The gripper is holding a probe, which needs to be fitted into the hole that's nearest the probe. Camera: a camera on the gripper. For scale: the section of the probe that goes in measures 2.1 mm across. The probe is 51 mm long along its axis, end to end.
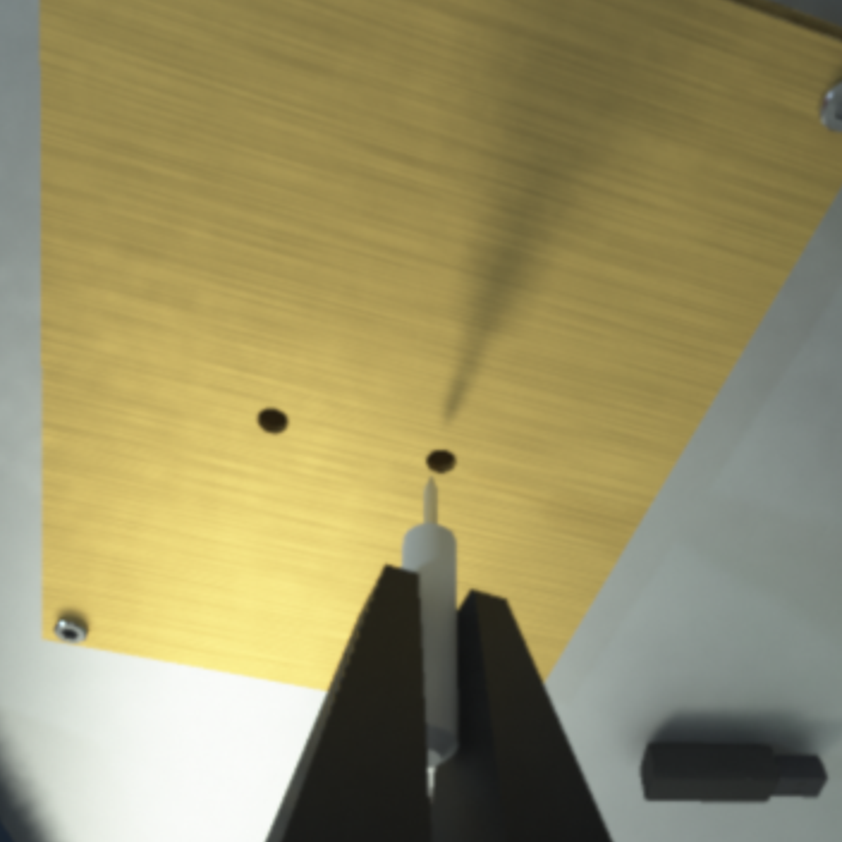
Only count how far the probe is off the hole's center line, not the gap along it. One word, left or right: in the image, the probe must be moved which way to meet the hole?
right

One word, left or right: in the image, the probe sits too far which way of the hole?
left

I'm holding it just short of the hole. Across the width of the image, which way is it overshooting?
To the left.
